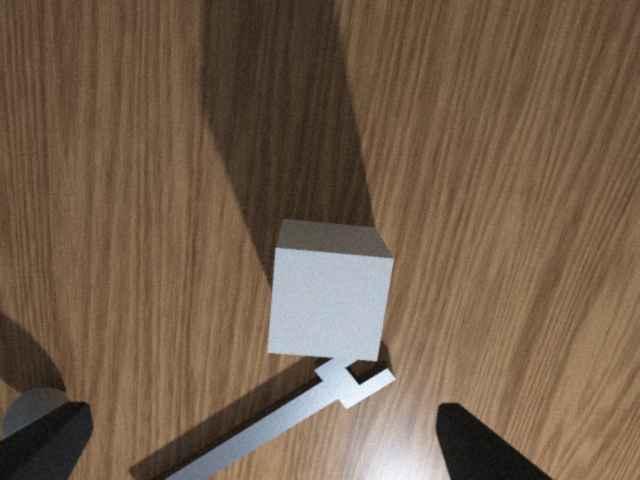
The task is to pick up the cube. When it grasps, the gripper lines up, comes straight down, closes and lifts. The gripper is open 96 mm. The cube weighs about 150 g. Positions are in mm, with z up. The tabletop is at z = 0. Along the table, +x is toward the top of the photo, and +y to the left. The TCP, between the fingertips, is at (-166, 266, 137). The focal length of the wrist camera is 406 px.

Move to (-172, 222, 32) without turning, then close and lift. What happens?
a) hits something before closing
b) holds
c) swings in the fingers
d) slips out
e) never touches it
a

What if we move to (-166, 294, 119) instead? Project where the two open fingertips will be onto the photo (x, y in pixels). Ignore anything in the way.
(32, 377) and (334, 378)

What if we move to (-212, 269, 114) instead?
(136, 474) and (399, 473)
